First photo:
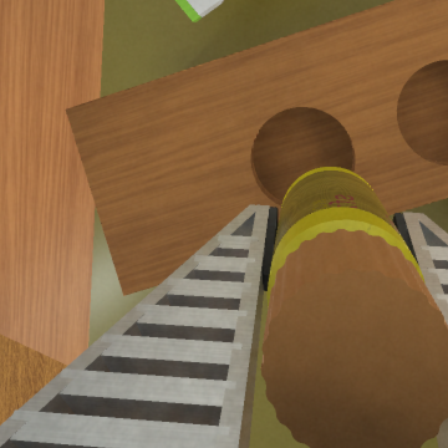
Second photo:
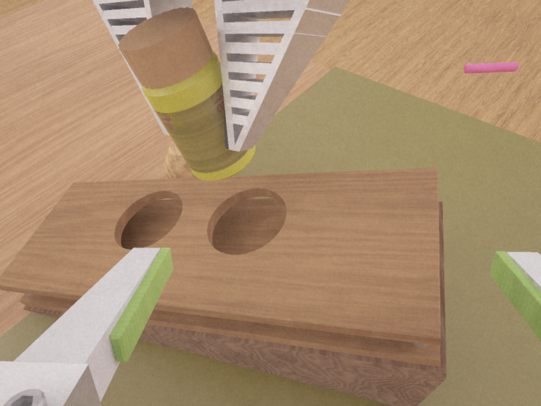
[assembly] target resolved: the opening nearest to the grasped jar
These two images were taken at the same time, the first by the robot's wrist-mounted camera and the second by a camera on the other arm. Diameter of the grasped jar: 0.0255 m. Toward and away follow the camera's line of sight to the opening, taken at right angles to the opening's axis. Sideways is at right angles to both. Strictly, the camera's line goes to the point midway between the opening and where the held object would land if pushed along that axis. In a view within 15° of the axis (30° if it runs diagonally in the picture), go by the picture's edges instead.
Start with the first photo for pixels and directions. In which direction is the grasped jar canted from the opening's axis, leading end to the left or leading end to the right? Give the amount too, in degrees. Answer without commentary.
0.2 deg right
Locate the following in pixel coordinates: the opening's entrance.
x=302, y=159
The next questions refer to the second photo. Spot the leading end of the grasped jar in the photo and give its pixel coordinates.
x=225, y=160
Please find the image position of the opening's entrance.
x=245, y=219
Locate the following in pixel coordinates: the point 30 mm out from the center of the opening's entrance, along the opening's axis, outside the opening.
x=215, y=164
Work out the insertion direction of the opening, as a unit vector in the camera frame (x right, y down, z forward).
[0.30, 0.65, 0.69]
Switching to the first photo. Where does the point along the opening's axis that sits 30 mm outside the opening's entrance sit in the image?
x=302, y=186
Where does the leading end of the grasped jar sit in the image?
x=330, y=213
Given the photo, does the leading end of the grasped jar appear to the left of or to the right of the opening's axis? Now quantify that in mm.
7.2 mm right
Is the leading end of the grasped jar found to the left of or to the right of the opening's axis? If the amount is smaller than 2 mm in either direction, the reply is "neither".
Right
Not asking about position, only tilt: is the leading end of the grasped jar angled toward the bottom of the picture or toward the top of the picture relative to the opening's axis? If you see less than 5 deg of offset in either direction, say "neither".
neither
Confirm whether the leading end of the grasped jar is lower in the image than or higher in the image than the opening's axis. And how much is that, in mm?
9.3 mm lower
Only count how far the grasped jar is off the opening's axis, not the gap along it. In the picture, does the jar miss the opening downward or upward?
It misses downward in the picture.
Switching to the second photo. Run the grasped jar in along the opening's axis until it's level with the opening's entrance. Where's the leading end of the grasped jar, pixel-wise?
x=245, y=198
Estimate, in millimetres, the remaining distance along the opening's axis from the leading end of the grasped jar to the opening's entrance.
21.8 mm
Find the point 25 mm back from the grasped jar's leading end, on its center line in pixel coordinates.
x=196, y=104
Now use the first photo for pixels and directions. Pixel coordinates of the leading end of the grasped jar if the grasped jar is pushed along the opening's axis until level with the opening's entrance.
x=325, y=188
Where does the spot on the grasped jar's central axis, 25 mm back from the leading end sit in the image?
x=339, y=261
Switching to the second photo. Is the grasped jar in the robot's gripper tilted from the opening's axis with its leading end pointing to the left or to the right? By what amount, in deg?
0.2 deg left
